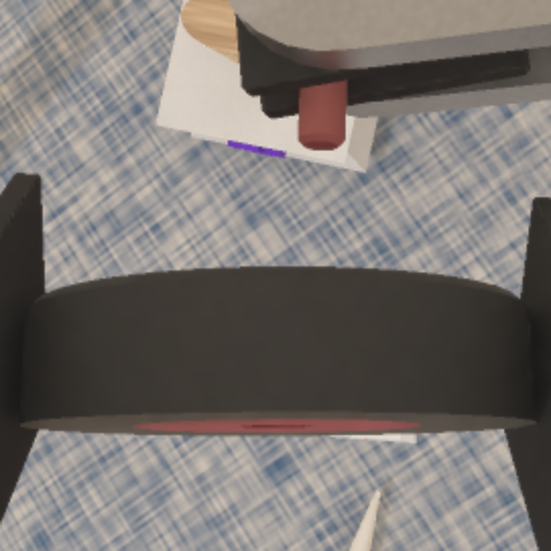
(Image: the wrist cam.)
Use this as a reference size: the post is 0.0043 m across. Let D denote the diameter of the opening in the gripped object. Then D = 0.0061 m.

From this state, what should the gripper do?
Tilt the gripped object's back end 3° left, pivoting on its leading end. Move the gripped object 3.5 mm right. Then push it straight on.
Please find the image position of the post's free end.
(321, 146)
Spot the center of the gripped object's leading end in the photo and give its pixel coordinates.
(274, 309)
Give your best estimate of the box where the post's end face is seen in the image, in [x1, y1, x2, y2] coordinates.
[303, 141, 338, 150]
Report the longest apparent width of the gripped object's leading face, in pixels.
501
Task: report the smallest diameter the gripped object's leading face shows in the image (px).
75
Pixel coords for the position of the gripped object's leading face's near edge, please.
(271, 264)
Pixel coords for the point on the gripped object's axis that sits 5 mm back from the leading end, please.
(275, 367)
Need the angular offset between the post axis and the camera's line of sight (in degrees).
74
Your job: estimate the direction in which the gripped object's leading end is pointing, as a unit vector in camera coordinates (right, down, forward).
[0.00, -0.96, 0.27]
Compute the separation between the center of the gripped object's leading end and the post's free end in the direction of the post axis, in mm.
15.1
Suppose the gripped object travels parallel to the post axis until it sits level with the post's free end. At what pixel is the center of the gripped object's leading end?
(282, 143)
